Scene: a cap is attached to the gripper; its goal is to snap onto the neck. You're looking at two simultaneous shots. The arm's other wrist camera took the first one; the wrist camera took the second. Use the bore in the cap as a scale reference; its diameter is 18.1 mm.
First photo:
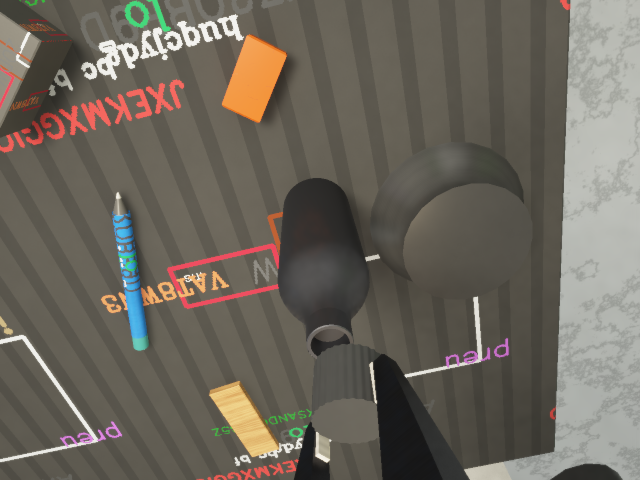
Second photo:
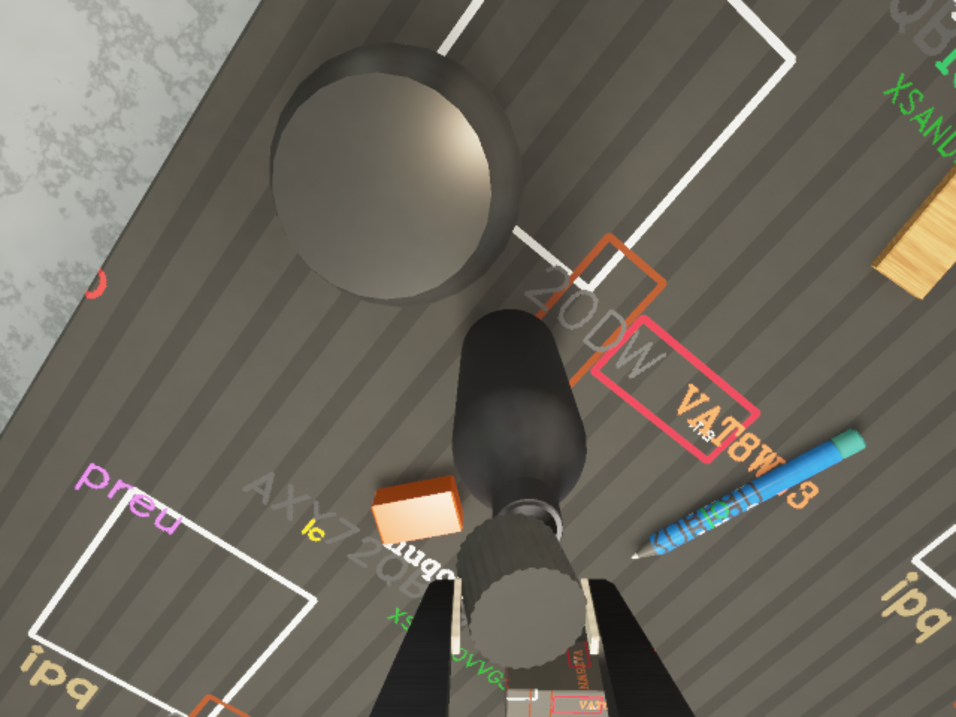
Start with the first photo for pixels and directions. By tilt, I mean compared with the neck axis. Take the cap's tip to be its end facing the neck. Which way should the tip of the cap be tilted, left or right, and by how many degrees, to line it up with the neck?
Left, 6 degrees
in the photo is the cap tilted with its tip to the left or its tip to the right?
right
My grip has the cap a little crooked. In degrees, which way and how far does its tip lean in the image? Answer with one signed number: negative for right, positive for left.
-6°
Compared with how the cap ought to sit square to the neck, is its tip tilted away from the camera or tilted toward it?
Toward it
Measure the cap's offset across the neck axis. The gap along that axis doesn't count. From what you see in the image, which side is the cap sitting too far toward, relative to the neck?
The right
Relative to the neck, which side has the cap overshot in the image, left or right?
Right
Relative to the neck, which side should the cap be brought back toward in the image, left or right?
Left
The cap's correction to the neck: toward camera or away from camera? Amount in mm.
Away from camera, 1.9 mm.
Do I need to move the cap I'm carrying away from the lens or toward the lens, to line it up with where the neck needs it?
I need to move it away from the lens.
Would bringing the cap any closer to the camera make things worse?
Yes
